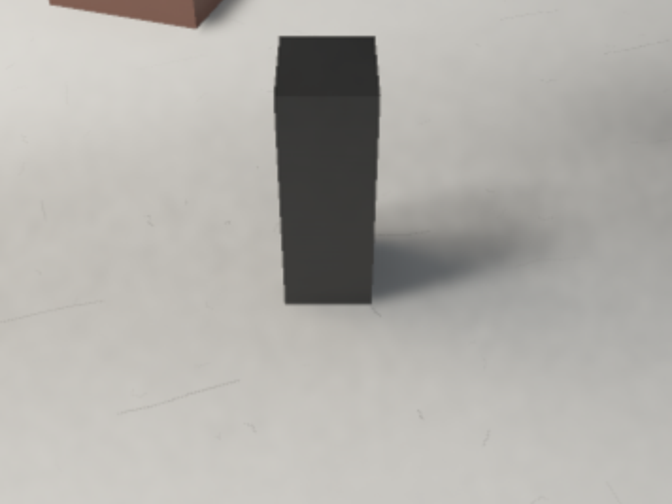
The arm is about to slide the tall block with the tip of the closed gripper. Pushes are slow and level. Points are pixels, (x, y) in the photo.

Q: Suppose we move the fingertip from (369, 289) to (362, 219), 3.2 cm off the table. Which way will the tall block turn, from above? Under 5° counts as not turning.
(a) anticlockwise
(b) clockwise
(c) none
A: a
